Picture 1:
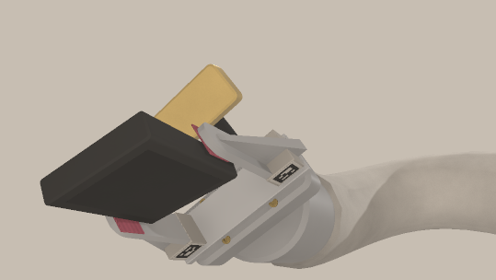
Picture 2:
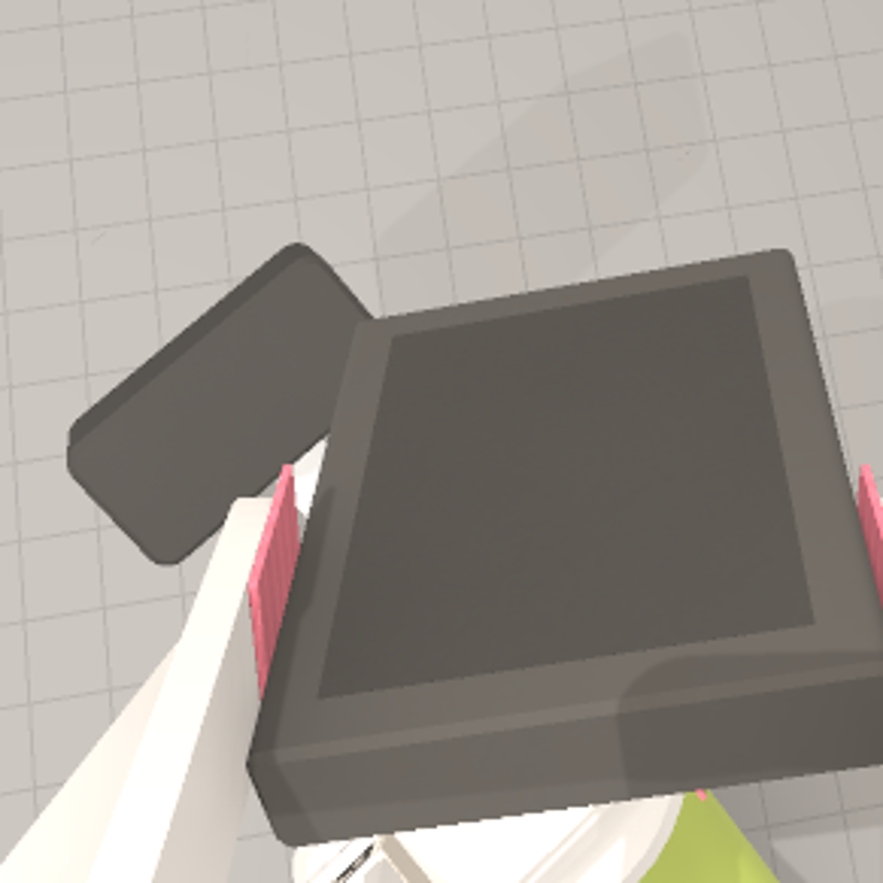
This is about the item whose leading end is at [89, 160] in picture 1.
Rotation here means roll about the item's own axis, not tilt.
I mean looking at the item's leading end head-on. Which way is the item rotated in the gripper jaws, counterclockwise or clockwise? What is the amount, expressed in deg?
clockwise, 11.7°
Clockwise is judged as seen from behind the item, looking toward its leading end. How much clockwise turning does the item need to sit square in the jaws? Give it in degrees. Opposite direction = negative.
11.7
